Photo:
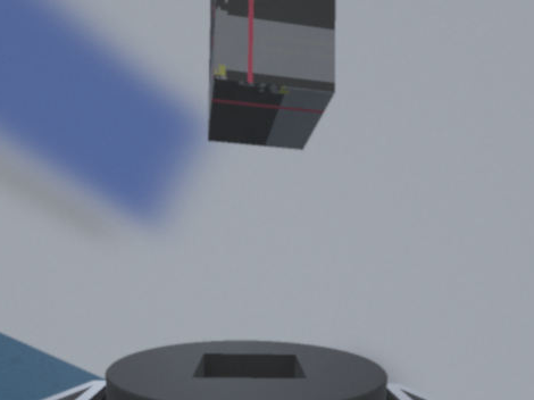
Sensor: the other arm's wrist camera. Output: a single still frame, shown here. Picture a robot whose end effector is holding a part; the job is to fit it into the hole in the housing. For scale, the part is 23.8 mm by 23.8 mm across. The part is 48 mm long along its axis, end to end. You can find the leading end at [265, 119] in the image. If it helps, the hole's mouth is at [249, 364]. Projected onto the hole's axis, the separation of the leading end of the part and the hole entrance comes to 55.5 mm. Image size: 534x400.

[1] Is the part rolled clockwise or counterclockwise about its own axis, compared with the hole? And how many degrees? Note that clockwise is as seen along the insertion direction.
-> Counterclockwise, 8°

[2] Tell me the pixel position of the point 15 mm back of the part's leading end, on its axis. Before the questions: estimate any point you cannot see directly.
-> [265, 53]

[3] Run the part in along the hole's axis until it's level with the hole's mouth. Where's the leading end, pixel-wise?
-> [260, 366]

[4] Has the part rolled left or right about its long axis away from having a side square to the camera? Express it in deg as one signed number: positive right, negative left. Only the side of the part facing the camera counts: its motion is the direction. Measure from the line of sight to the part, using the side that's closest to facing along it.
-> 10

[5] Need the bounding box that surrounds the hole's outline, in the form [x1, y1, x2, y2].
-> [191, 353, 307, 378]

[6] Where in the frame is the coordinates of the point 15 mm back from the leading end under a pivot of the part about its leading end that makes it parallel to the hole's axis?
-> [266, 44]

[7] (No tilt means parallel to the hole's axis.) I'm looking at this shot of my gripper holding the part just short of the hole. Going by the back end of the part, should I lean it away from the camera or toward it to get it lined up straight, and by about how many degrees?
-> Toward the camera, 13°

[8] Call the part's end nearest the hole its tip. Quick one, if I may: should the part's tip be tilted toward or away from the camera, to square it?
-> Away
